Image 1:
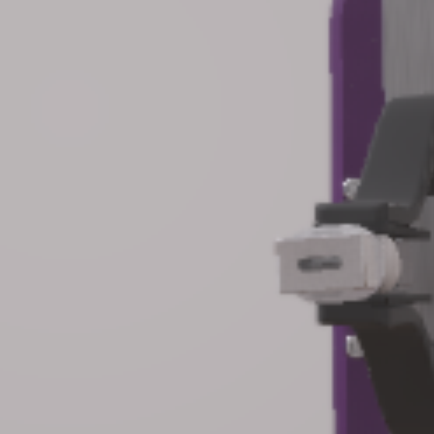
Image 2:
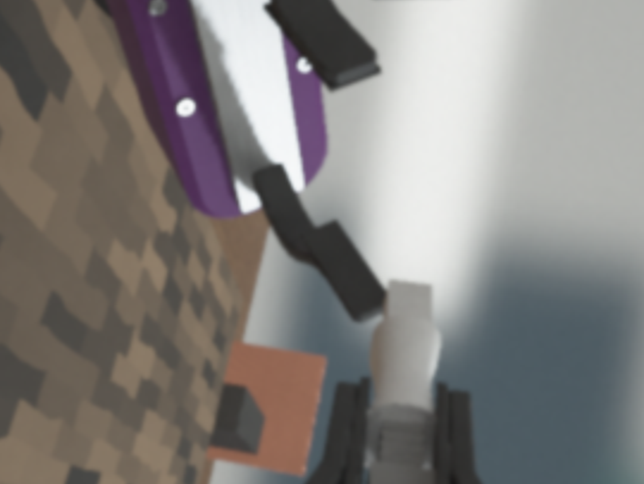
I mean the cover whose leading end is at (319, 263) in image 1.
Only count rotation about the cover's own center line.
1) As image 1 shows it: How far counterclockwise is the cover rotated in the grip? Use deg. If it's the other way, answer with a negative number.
5
